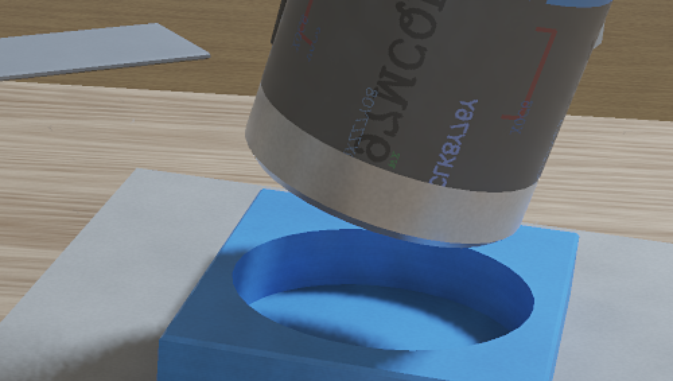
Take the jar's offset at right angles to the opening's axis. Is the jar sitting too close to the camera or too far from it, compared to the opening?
Too far
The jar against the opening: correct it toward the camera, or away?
toward the camera
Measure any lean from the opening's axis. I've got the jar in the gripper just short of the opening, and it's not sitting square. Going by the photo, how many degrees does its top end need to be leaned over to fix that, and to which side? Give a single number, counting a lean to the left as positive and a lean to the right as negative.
13.5°
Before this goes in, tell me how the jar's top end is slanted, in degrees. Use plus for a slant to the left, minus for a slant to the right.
-13.5°
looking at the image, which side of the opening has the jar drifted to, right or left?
left
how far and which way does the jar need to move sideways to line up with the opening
2.5 mm right
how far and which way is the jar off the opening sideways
2.5 mm left
